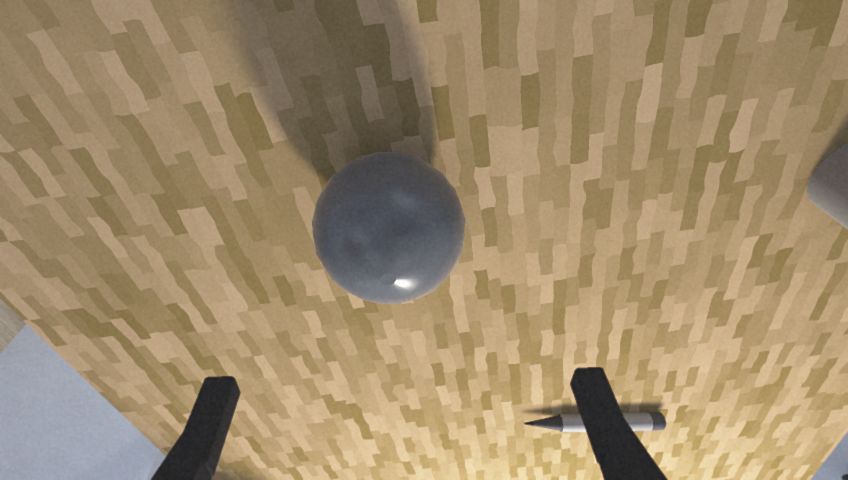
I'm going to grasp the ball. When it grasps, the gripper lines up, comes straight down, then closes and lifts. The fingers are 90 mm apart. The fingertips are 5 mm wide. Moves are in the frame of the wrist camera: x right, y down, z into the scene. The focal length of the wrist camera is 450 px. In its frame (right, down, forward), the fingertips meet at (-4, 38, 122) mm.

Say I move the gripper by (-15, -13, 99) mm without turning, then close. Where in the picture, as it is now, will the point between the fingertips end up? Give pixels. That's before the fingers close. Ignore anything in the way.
(383, 291)

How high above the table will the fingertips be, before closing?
47 mm

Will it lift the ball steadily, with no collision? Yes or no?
No

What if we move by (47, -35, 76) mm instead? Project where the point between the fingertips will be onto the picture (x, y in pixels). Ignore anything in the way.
(521, 247)

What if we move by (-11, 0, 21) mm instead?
(374, 359)

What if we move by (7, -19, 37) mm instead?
(431, 293)

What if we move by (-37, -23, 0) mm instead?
(270, 295)
